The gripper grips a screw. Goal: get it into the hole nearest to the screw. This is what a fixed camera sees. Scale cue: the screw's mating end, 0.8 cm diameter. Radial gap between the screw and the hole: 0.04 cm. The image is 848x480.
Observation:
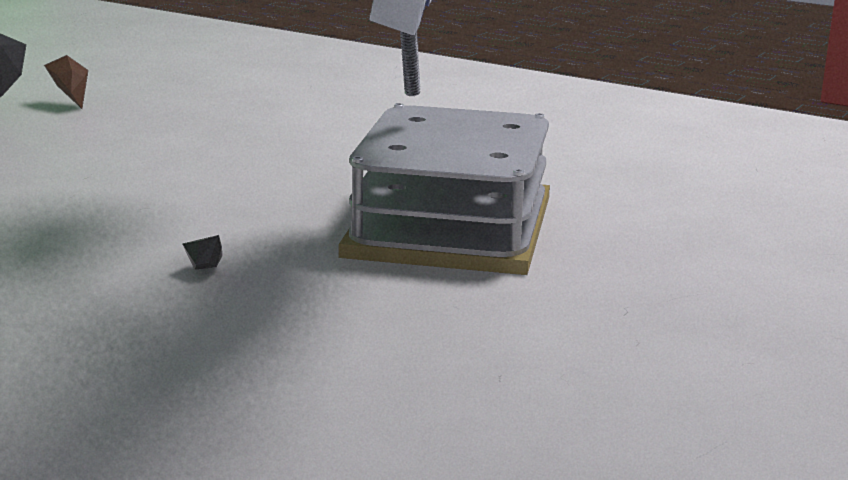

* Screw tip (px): (412, 92)
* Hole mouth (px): (417, 119)
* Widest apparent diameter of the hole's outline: 18 px
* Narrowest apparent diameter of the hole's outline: 5 px
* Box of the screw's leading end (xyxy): [404, 87, 420, 96]
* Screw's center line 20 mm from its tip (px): (410, 57)
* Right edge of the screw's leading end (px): (420, 92)
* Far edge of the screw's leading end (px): (412, 87)
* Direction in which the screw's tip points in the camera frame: [0.05, 0.75, 0.66]
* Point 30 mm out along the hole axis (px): (418, 59)
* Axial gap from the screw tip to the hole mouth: 17 mm
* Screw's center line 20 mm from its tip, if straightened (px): (413, 51)
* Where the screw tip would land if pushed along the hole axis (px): (411, 125)
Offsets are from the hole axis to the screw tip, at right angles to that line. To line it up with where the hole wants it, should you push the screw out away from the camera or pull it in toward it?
Push out
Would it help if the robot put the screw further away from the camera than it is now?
Yes
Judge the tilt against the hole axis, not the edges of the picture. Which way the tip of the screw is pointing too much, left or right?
It points too much to the right.
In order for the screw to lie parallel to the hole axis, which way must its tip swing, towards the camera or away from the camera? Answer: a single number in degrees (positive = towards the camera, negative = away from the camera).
20
